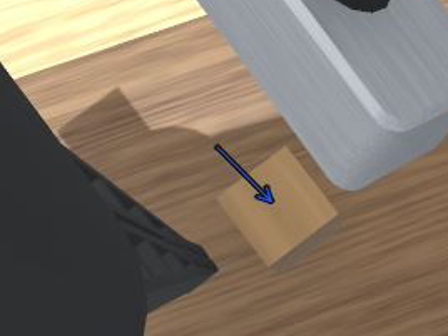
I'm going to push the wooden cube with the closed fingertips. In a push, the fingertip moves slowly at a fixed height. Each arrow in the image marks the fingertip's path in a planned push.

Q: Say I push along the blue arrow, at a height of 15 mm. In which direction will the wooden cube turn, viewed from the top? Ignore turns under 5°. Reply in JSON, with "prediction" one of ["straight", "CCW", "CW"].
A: {"prediction": "straight"}
